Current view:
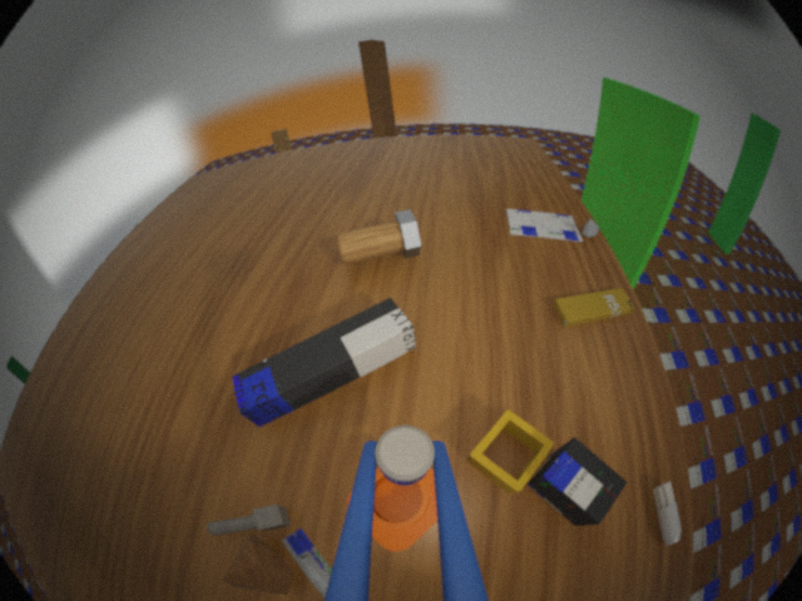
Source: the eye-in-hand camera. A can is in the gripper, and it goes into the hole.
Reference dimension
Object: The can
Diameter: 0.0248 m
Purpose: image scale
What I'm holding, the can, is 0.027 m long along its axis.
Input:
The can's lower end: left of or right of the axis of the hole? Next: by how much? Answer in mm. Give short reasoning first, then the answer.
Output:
Leading end at [404, 462], hole at [395, 497]
Gap along the axis ≈ 10.8 mm
Pushed straight in, it lands at [406, 466]
Its miss has a component of 10.5 px right
Scale that way ≈ 1.92 px/mm
Offset = 10.5 / 1.92 = 5.5 mm
Answer: right, 5.5 mm
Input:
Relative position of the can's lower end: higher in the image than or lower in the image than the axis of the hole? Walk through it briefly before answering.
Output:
Leading end at [404, 462], hole at [395, 497]
Gap along the axis ≈ 10.8 mm
Pushed straight in, it lands at [406, 466]
Its miss has a component of 31.7 px up in the image
Scale that way ≈ 1.79 px/mm
Offset = 31.7 / 1.79 = 17.7 mm
Answer: higher
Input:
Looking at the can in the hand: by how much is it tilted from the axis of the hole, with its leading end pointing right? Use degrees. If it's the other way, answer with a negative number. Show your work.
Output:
Leading end at [404, 462]
20 mm back along its center line: [404, 454]
If it were straight, that would be at [399, 454]
The difference has a component of 4.8 px right
At about 2.29 px/mm, that's 4.8 / 2.29 = 2.1 mm
Its tail end leans asin(2.1 / 20) = 6° that way, so its leading end points left
Answer: -6
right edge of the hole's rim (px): [422, 497]
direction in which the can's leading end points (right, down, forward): [0.00, 0.67, 0.75]
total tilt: 6°
